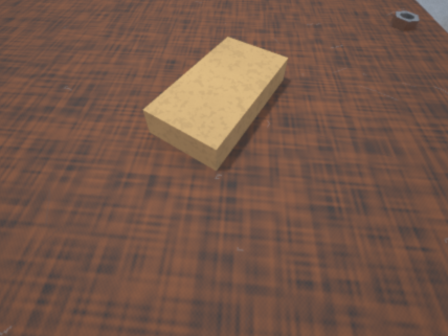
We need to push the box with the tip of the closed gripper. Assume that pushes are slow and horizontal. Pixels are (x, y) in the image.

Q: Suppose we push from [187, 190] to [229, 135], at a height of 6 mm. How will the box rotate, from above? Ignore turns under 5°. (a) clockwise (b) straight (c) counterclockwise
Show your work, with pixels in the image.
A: In the image, it goes mostly up.
The center of mass is at [223, 92]. Projected to the push's height, it's at [222, 97].
The push's line passes right of the center of mass.
Pushing up, right of the center of mass, turns it counterclockwise.
Answer: c
